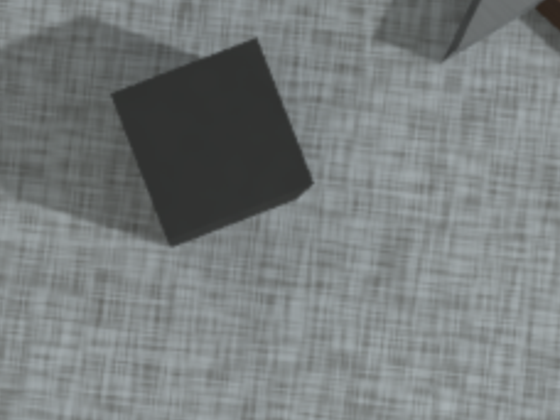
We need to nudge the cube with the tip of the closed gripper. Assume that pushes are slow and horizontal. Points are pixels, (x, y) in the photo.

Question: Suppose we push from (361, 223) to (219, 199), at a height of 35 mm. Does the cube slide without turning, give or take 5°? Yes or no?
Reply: No

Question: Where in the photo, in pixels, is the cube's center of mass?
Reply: (210, 150)
